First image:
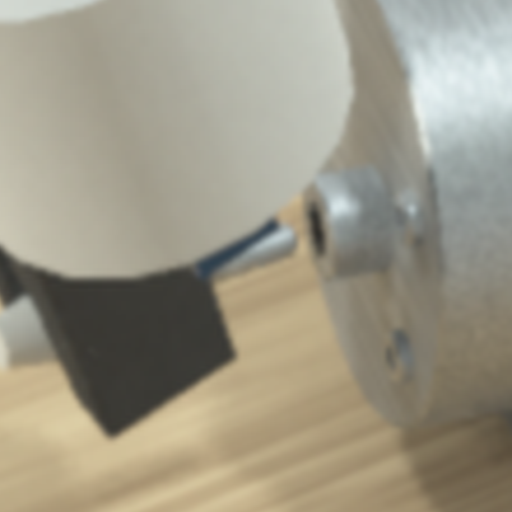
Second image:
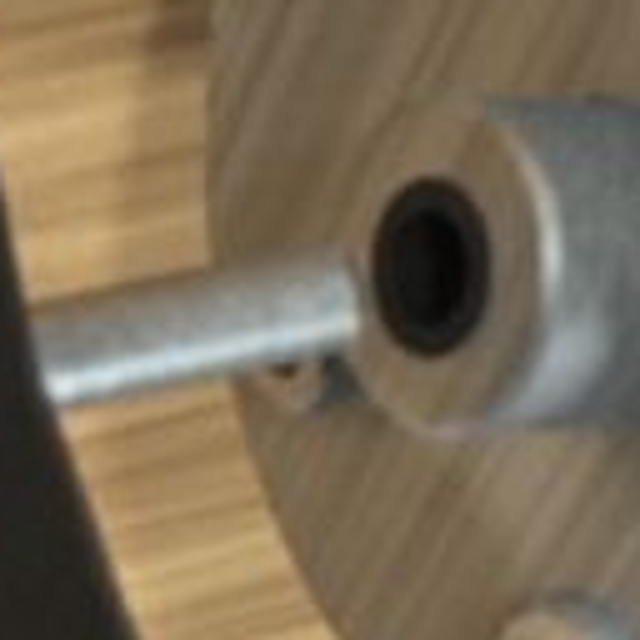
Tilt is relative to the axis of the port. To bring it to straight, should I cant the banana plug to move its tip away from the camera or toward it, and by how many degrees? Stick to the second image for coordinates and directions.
Tip away from the camera, 8.7°
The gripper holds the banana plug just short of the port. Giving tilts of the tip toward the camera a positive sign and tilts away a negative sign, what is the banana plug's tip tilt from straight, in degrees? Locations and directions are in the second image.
+8.7°
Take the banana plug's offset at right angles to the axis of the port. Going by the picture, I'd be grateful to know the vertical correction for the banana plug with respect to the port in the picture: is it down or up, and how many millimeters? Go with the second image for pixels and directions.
Up, 0.8 mm
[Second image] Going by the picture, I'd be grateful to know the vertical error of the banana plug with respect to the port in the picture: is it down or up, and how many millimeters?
Down, 0.8 mm
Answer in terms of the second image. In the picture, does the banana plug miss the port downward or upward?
It misses downward in the picture.
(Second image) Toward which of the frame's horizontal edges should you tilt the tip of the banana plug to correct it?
Toward the bottom edge
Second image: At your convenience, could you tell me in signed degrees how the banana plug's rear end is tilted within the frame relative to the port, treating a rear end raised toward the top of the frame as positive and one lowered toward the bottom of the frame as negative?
-9.8°
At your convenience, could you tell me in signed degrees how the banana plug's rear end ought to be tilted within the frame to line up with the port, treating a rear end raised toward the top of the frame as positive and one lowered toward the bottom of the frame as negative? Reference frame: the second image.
+9.8°
